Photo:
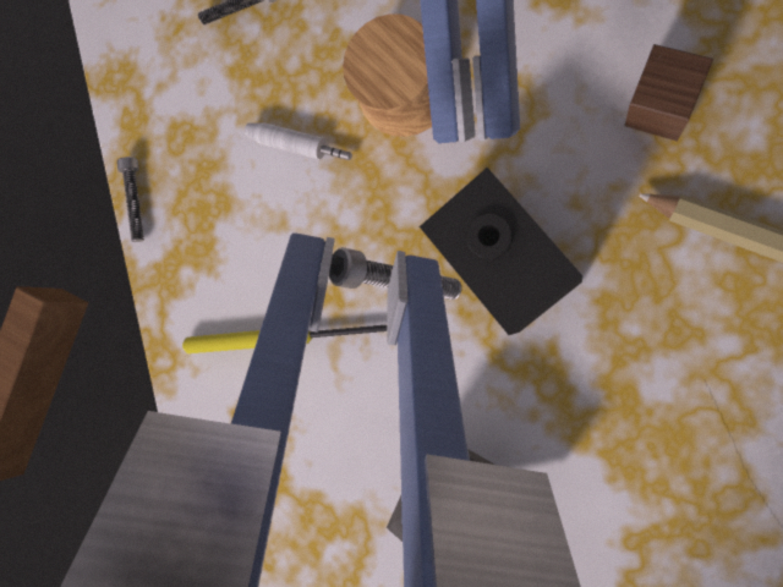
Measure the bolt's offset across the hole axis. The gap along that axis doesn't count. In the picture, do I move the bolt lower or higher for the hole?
Move it higher in the picture.

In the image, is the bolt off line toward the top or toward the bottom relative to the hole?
Toward the bottom

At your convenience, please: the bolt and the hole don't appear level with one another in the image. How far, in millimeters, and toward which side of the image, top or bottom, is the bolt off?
Toward the bottom, 19 mm

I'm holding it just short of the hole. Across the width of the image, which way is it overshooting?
To the left.

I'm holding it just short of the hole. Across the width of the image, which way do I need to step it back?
To the right.

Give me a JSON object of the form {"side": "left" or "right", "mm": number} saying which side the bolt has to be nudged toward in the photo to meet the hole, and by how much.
{"side": "right", "mm": 4}

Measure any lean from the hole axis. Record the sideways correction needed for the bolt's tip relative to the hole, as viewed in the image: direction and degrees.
Left, 33°

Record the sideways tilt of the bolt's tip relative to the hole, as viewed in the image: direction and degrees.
Right, 33°

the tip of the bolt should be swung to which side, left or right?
left

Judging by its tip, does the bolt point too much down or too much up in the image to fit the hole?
down

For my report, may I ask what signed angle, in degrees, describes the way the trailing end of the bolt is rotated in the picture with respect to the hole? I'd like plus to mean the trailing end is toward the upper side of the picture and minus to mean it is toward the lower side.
+6°

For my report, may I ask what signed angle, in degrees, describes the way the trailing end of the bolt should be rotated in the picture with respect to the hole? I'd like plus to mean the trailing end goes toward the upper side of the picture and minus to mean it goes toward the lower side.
-6°
